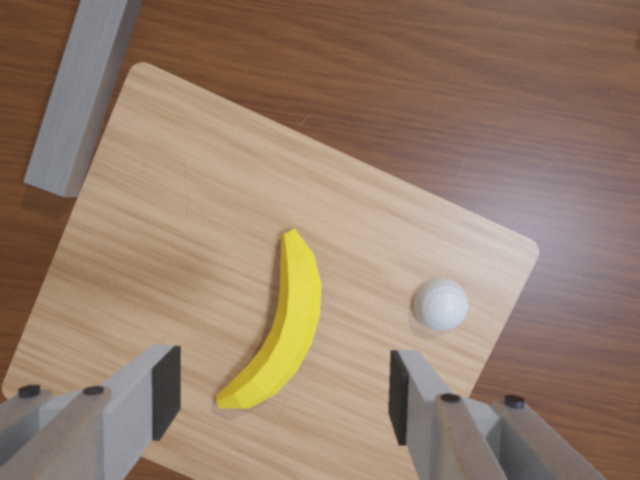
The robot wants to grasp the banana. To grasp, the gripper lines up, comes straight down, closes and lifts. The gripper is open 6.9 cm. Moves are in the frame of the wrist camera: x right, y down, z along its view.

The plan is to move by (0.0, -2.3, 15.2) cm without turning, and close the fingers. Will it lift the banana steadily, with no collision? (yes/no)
yes

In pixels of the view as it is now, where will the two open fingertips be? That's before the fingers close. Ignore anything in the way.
(249, 274) and (354, 277)

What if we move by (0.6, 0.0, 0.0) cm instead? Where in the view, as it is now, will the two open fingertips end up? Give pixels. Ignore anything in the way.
(198, 377) and (405, 381)

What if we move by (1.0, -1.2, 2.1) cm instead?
(223, 330) and (406, 334)

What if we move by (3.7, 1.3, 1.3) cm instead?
(294, 403) and (486, 407)

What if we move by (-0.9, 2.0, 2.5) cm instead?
(176, 409) and (355, 413)

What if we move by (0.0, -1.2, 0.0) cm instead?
(181, 341) and (388, 346)

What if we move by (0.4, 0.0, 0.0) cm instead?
(192, 377) and (399, 381)

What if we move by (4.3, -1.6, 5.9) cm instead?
(314, 304) and (464, 308)
